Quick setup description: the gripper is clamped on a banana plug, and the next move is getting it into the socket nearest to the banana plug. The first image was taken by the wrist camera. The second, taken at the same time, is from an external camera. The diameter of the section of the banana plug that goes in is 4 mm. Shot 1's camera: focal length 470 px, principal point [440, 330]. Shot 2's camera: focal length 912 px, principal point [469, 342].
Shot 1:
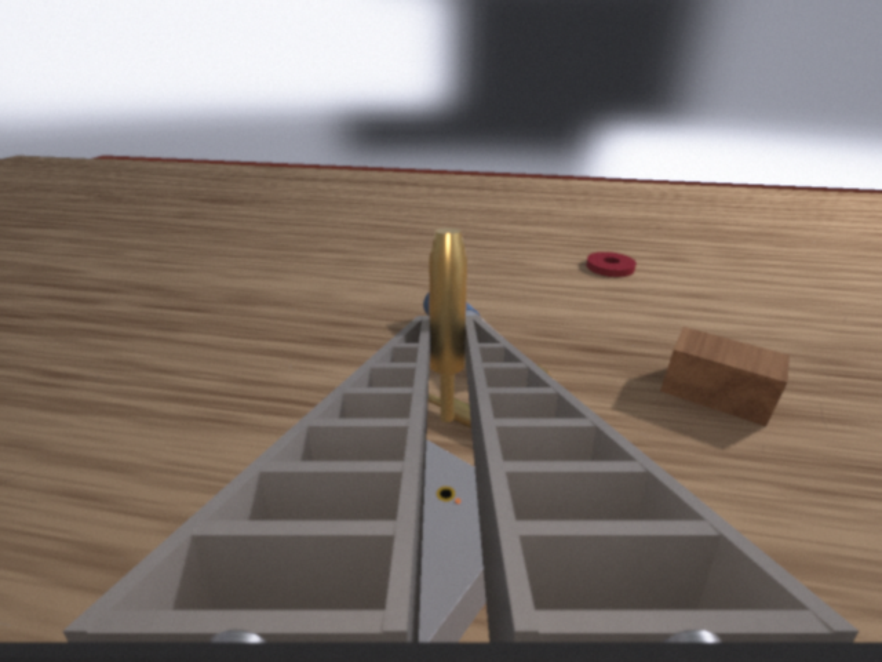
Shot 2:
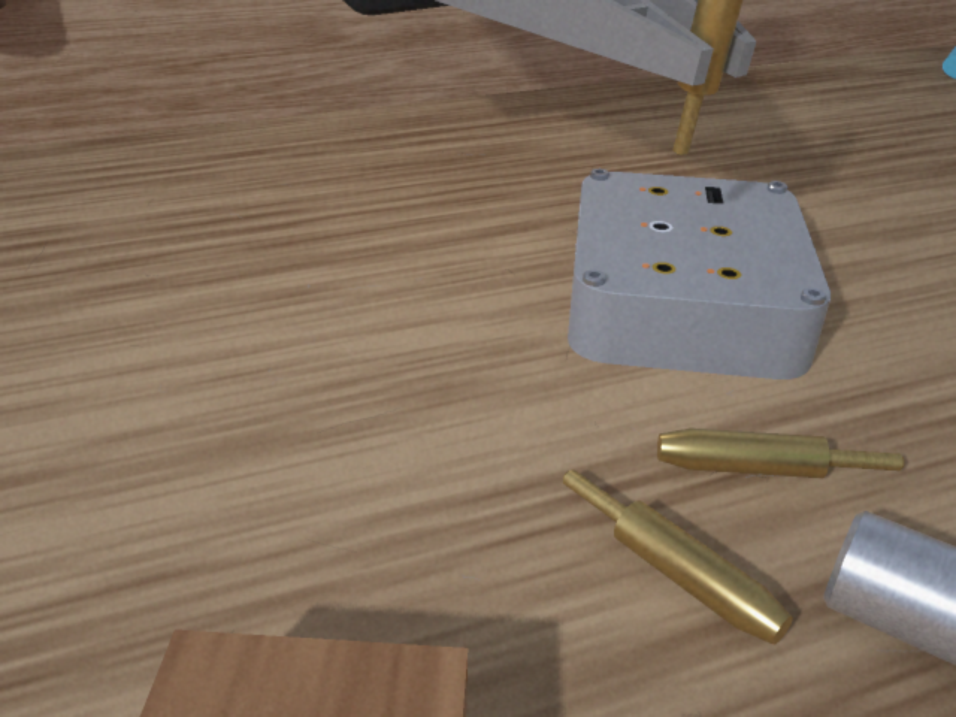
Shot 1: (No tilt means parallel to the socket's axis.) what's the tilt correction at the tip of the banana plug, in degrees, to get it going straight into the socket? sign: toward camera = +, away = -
-7.4°
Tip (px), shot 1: [447, 419]
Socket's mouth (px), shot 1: [445, 493]
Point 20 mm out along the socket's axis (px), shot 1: [446, 450]
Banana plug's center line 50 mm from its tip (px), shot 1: [448, 252]
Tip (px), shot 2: [680, 152]
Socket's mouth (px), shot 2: [664, 268]
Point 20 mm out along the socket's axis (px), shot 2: [674, 200]
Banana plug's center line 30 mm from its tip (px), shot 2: [710, 36]
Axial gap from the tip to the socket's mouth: 32.9 mm
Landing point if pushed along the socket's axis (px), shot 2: [662, 267]
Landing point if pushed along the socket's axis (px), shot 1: [446, 495]
